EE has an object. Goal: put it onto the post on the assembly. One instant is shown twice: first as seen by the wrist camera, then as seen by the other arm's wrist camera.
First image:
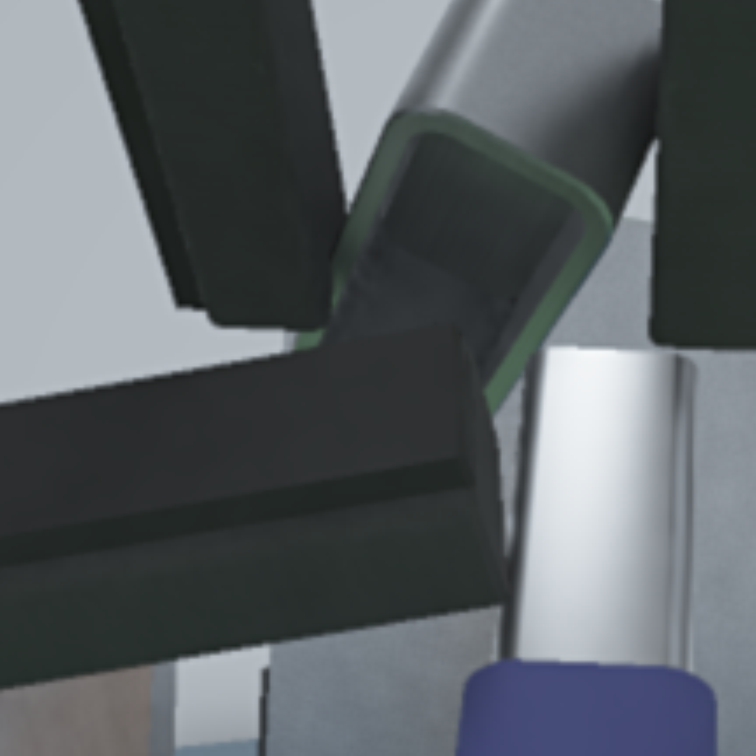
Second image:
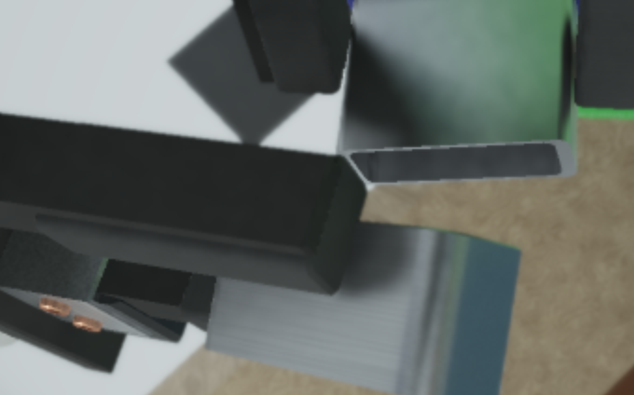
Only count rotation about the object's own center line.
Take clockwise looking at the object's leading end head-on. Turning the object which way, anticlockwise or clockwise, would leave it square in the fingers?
Anticlockwise
